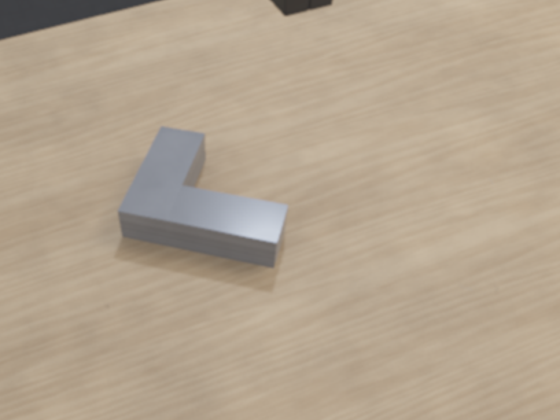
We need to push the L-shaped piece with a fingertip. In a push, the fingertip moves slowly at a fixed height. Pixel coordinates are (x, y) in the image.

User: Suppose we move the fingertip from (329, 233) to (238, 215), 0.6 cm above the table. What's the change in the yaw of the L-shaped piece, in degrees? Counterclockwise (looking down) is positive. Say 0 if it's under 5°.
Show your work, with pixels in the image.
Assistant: In the image, it goes mostly left.
The center of mass is at (191, 202). Projected to the push's height, it's at (191, 208).
The push's line passes through the center of mass.
Pushing left, through the center of mass, slides it with almost no turn.
Answer: 0
